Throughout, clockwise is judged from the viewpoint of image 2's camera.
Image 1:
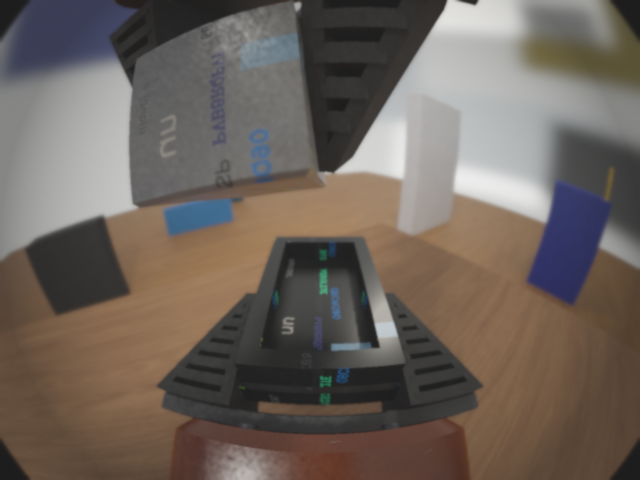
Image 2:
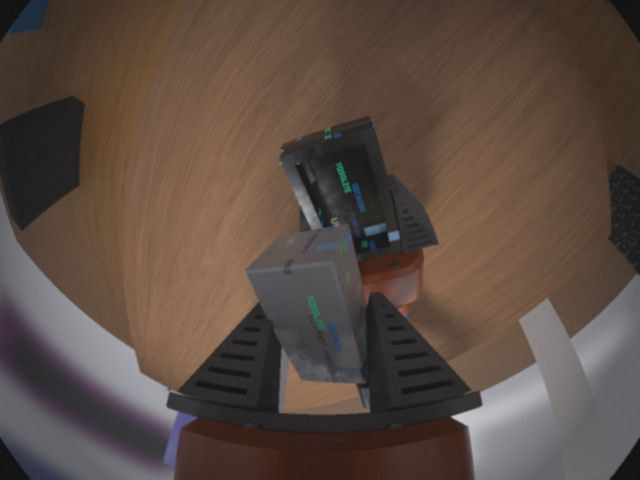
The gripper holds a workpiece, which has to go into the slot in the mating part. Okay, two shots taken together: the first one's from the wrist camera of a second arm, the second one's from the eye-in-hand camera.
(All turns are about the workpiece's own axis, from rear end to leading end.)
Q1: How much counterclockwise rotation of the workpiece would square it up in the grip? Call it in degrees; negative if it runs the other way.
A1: -15
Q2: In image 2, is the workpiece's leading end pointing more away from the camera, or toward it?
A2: Away
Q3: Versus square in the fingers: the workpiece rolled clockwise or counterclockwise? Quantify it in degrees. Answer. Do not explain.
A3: Counterclockwise, 15°
